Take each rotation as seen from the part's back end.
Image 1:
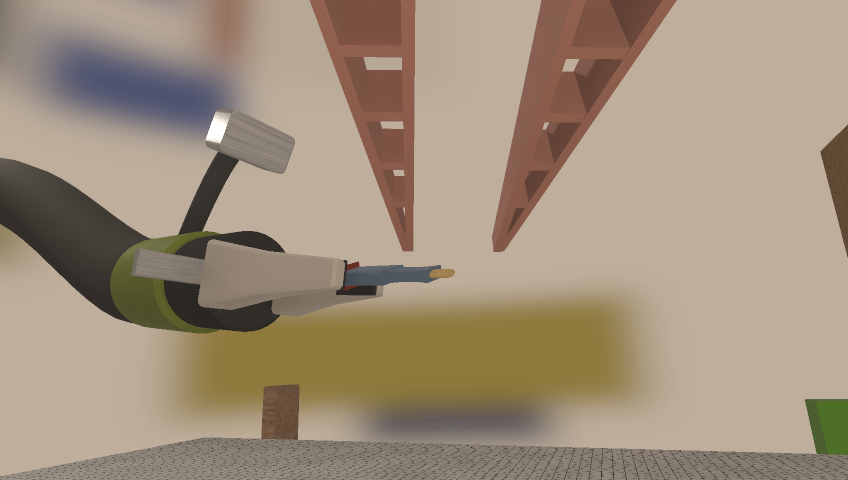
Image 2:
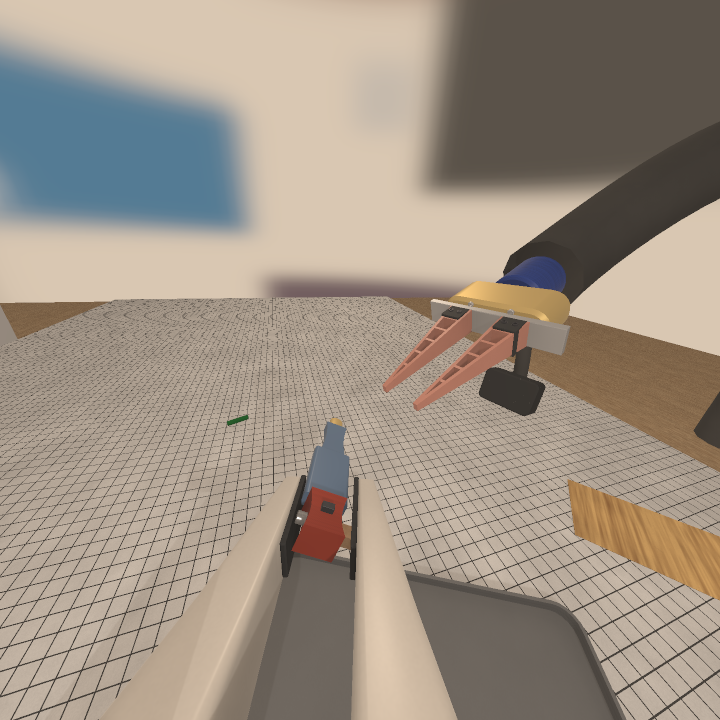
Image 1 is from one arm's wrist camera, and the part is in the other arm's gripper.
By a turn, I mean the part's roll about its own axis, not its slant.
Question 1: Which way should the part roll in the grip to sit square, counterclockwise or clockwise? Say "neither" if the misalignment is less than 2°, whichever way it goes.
counterclockwise
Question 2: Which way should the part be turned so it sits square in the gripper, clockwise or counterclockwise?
counterclockwise
